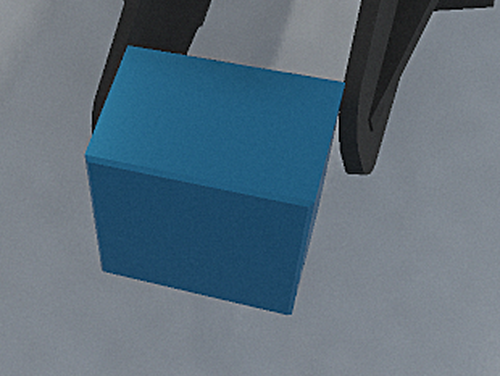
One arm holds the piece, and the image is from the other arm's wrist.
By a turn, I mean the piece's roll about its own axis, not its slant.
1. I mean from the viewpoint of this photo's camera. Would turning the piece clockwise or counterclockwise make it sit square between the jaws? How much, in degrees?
counterclockwise, 17°
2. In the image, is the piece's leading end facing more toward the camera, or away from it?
toward
